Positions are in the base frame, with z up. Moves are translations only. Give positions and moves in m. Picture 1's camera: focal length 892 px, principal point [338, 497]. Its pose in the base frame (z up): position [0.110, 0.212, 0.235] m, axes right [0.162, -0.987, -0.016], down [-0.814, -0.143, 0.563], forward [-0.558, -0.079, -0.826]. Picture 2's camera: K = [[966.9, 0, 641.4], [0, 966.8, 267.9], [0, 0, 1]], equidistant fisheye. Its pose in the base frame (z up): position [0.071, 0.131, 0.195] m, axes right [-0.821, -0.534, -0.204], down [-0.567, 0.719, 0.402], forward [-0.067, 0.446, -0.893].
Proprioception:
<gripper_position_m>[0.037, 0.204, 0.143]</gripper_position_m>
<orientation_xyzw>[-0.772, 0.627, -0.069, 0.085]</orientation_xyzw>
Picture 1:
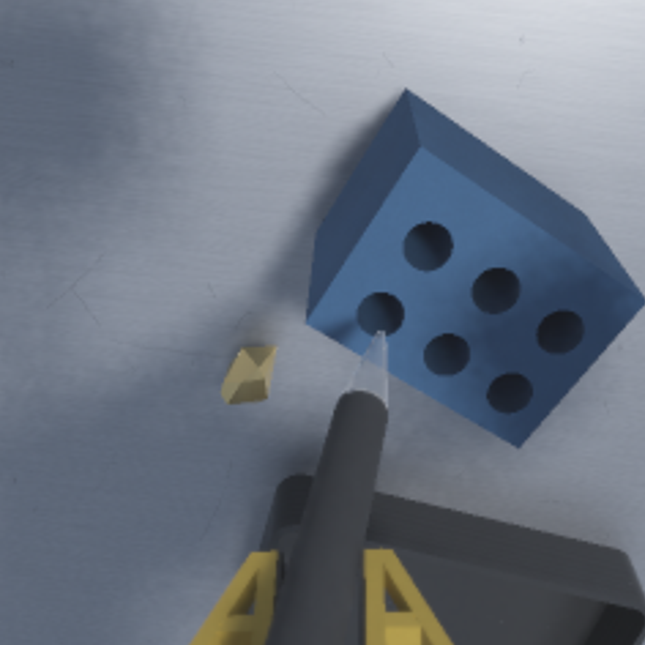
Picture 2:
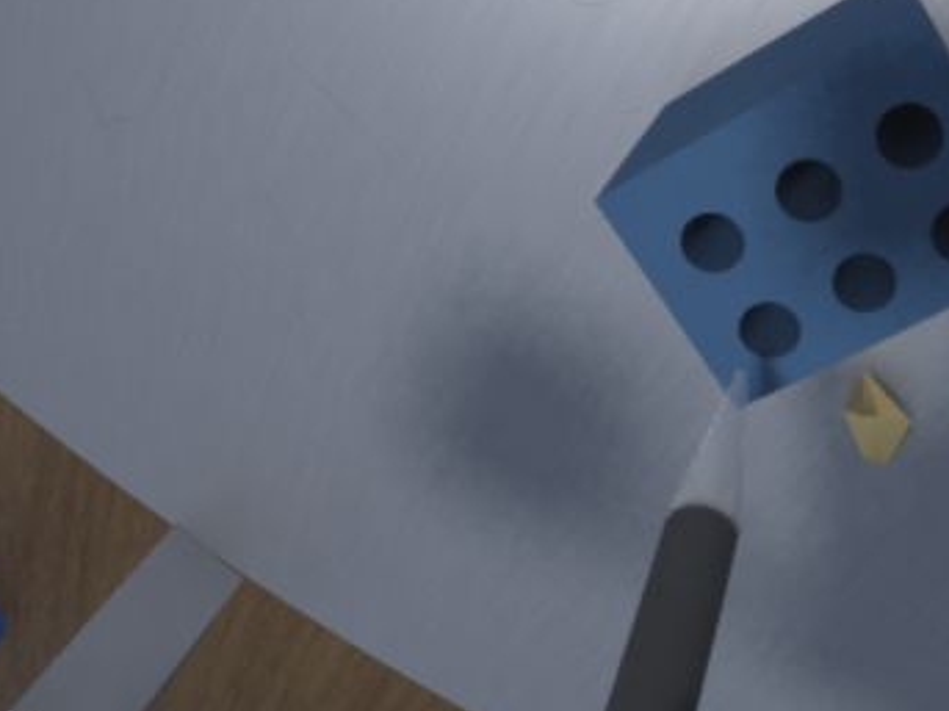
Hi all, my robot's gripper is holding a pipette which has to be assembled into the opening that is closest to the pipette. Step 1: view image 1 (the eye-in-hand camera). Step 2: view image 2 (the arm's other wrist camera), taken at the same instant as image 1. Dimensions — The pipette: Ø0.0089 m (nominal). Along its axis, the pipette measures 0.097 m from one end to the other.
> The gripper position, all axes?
[0.037, 0.204, 0.143]
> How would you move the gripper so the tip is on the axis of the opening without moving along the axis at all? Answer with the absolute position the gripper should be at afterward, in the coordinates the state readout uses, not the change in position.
[0.034, 0.203, 0.143]
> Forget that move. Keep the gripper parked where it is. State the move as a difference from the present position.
[0.000, 0.000, 0.000]
